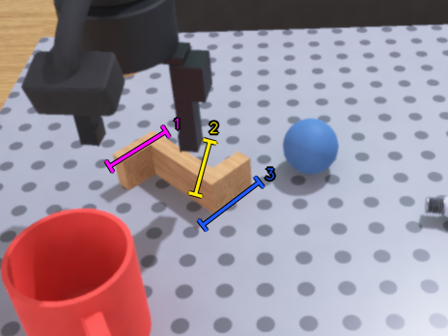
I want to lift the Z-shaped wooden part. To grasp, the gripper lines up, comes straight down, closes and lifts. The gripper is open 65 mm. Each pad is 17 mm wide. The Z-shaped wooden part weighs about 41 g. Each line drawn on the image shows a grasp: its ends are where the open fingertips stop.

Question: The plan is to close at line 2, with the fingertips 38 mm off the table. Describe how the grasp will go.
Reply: The fingers miss it, and close on air.
